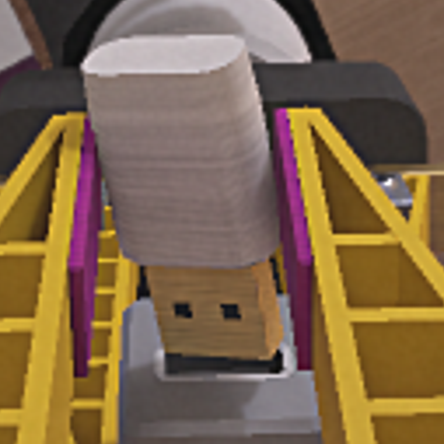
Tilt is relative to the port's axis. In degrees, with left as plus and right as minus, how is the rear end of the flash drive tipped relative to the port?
+9.3°
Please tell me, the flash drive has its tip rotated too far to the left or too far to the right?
Too far to the right.
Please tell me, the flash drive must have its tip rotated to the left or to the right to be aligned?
To the left.
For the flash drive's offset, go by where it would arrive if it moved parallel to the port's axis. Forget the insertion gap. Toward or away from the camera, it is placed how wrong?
Too much toward the camera
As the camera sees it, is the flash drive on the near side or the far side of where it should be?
the near side
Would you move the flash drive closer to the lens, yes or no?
No
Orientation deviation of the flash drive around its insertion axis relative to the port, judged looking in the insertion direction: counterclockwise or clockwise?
clockwise
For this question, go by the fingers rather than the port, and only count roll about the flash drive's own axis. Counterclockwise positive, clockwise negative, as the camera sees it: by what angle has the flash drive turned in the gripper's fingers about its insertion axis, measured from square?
-22.1°
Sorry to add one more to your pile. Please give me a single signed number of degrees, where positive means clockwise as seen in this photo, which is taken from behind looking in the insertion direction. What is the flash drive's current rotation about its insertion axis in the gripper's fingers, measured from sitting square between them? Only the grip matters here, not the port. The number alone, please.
22.1
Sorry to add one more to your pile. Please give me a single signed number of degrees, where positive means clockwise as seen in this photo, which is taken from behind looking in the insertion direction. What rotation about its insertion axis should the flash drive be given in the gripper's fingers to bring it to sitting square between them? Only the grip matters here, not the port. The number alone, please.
-22.1
